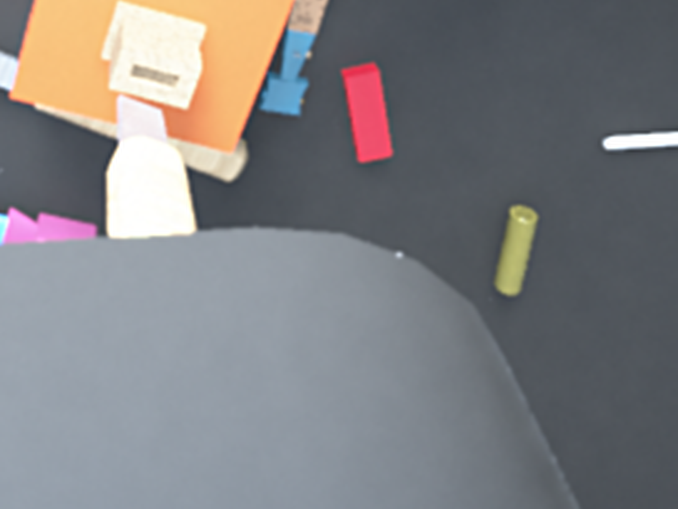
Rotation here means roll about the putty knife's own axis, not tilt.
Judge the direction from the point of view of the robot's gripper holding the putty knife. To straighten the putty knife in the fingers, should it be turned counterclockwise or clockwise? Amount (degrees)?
counterclockwise, 28 degrees
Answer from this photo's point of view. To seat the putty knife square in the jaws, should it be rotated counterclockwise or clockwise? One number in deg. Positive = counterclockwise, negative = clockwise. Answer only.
28
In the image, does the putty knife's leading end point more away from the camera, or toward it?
away
